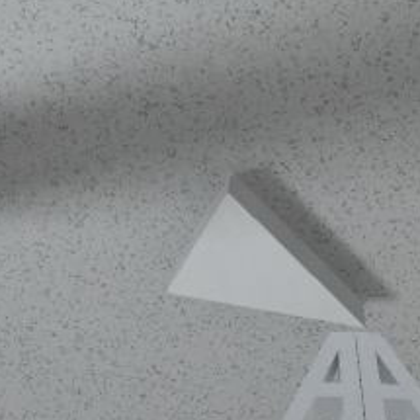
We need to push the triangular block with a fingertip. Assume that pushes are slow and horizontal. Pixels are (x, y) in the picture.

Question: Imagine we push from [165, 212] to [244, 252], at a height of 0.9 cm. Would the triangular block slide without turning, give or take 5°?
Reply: Yes.
